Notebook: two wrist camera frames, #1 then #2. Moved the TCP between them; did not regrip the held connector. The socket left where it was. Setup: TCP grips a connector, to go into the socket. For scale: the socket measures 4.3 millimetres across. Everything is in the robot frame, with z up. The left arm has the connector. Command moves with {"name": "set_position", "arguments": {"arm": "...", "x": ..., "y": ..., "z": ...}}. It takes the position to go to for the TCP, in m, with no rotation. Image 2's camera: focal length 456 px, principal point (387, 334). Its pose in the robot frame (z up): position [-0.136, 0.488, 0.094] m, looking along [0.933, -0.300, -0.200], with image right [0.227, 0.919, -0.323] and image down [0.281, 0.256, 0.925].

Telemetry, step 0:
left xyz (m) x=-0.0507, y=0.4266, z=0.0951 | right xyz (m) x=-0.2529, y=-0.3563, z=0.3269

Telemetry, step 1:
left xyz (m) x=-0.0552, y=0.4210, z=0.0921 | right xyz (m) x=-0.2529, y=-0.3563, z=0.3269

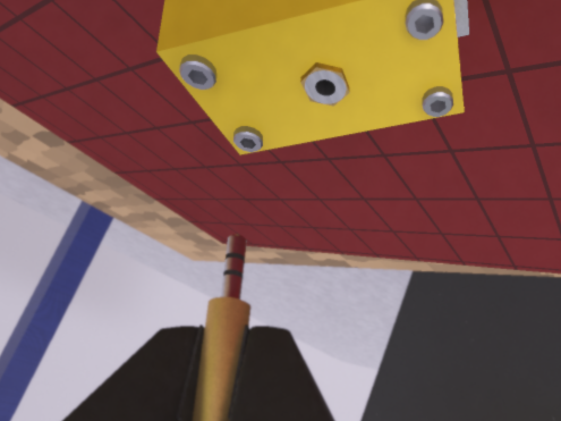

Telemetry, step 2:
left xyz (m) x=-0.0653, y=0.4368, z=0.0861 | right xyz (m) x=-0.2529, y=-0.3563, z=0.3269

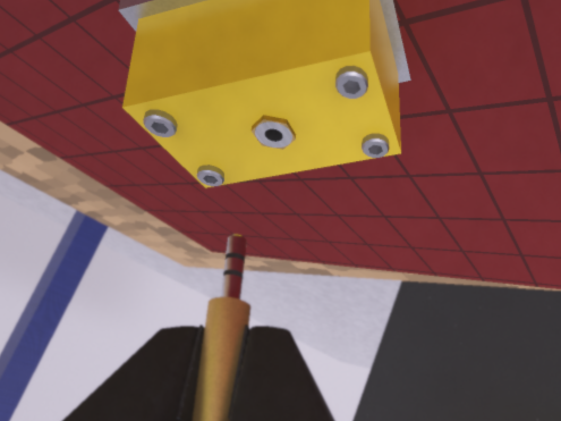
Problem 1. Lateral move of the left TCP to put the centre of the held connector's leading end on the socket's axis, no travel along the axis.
{"name": "set_position", "arguments": {"arm": "left", "x": -0.0535, "y": 0.4367, "z": 0.0861}}
